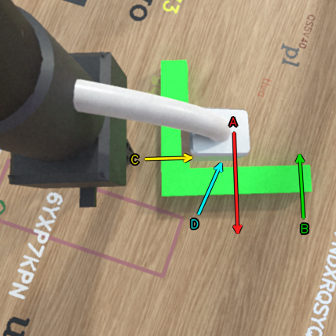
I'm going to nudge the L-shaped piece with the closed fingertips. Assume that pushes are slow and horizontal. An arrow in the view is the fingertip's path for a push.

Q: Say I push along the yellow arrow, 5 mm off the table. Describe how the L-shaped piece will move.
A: It slides along with almost no turn.
